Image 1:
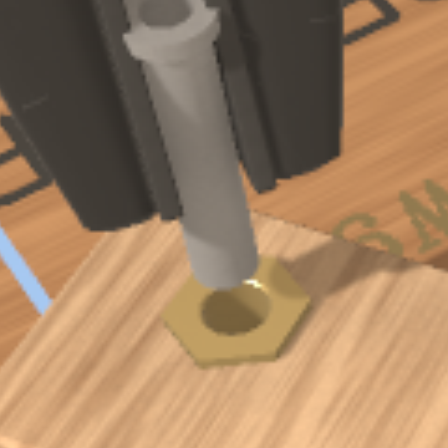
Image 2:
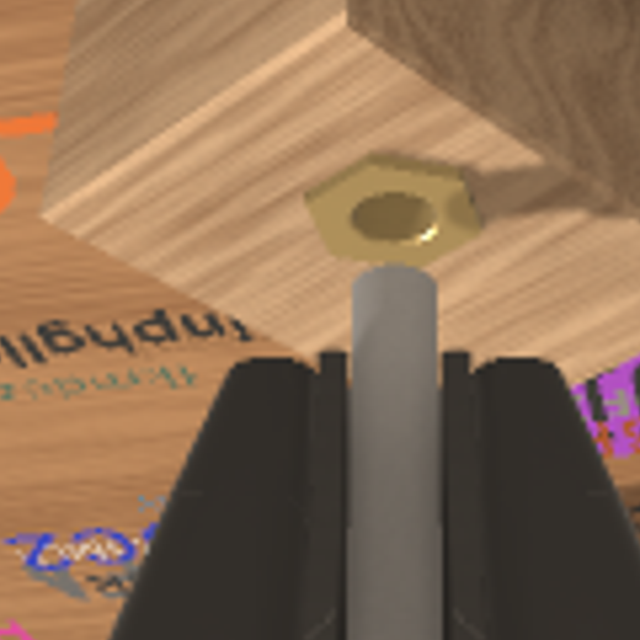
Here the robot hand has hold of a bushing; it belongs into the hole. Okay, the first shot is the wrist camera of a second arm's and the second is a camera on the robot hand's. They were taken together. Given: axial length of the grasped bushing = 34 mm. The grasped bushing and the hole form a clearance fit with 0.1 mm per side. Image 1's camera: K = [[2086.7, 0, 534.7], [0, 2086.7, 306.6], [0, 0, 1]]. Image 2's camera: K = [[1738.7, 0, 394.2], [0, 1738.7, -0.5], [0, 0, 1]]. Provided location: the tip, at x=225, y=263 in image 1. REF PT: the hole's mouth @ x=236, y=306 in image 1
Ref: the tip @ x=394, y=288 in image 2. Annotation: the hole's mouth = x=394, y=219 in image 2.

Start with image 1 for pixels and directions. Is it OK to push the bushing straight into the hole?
Yes. It's lined up and straight, so guide it straight in.
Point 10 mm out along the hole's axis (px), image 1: x=220, y=241
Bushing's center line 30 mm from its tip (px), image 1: x=172, y=40
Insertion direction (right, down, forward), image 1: [0.05, 0.65, 0.76]
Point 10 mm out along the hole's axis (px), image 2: x=394, y=323
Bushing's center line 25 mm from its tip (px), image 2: x=394, y=588
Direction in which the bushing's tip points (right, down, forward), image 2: [0.00, -0.74, 0.67]
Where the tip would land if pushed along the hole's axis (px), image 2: x=394, y=220
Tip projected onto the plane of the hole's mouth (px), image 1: x=236, y=307
